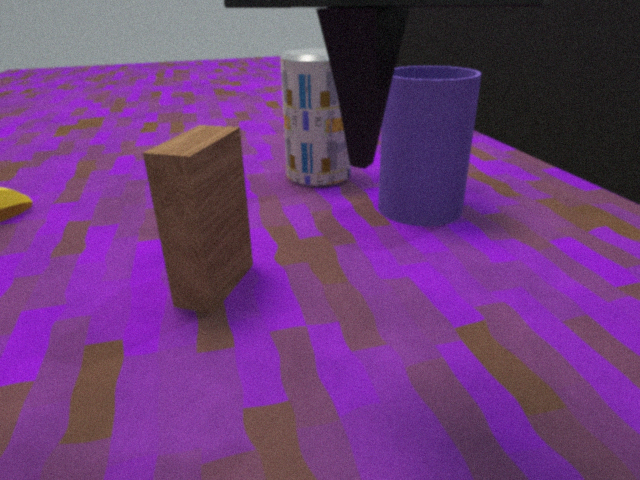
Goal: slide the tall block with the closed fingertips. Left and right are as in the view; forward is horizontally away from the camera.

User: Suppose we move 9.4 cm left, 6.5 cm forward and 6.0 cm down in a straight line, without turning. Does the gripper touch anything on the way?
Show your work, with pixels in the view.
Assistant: Path of the gripper's tip: [361, 166] to [194, 229]
Height above the table: 10.5 cm to 4.5 cm
After 9.7 cm, a finger hits the tall block at [192, 154].
Answer: Yes.
